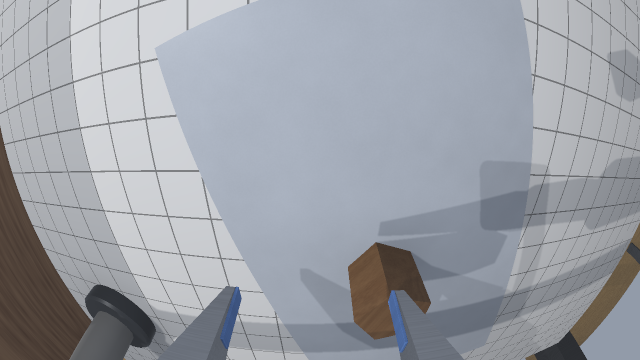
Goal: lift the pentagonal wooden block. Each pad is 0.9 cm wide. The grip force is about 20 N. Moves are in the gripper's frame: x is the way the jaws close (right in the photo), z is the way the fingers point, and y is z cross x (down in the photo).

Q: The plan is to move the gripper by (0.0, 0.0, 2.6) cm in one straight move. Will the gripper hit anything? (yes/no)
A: yes
